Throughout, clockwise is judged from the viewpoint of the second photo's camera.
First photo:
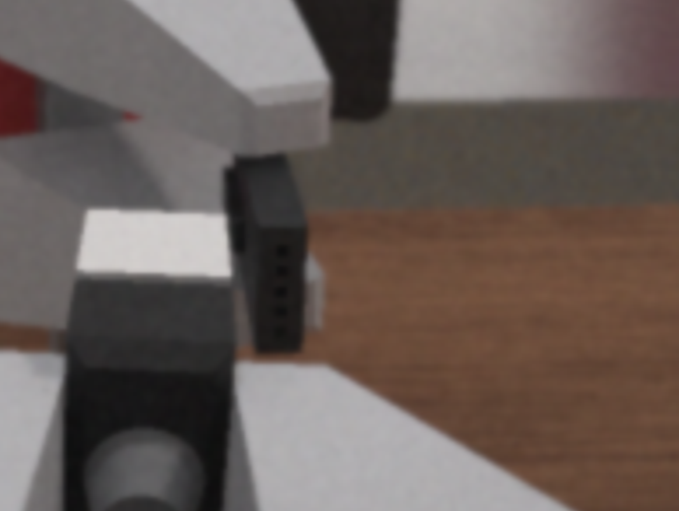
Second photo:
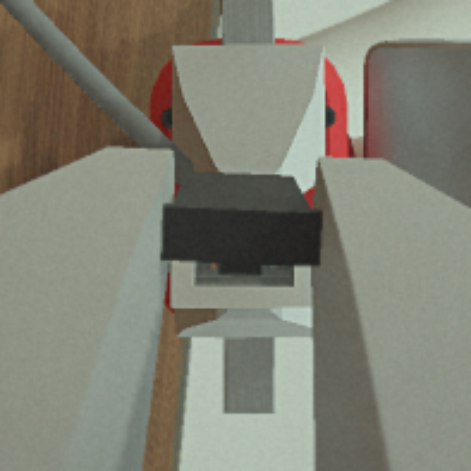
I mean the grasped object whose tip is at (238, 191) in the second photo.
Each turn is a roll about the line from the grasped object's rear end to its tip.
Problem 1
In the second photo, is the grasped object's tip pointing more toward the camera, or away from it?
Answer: away
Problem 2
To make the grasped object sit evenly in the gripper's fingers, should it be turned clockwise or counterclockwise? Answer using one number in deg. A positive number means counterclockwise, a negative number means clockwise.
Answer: 0
